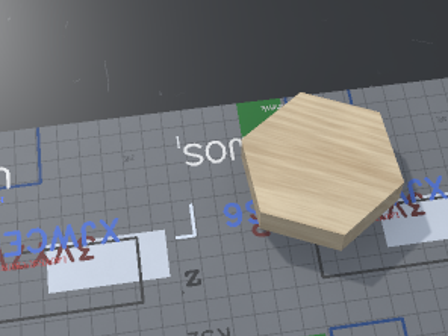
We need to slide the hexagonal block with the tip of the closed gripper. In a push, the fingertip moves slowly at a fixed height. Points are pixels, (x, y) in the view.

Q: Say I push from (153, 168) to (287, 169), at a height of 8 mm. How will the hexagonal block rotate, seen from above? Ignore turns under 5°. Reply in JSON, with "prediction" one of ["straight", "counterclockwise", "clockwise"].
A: {"prediction": "straight"}
